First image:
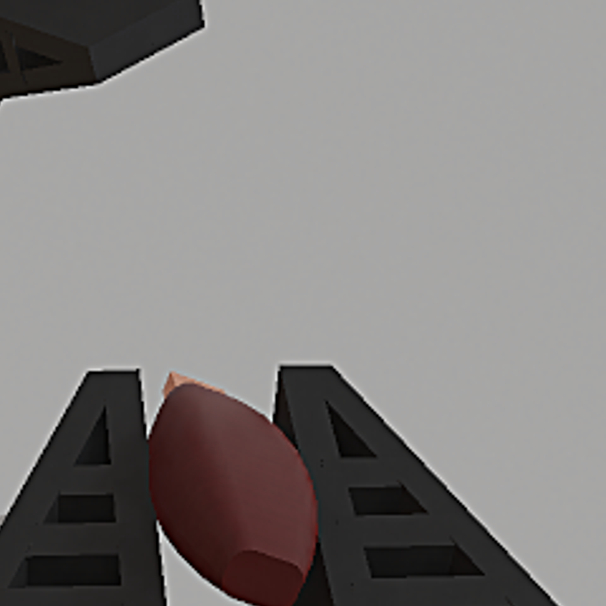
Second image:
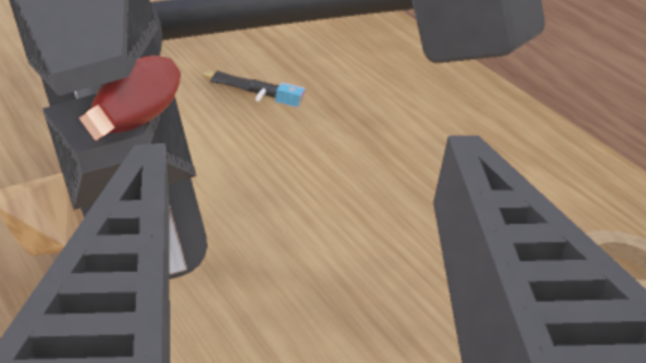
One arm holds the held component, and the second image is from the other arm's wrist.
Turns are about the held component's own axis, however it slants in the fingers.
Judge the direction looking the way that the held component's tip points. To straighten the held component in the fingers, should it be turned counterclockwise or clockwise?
counterclockwise

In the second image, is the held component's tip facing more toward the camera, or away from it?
toward
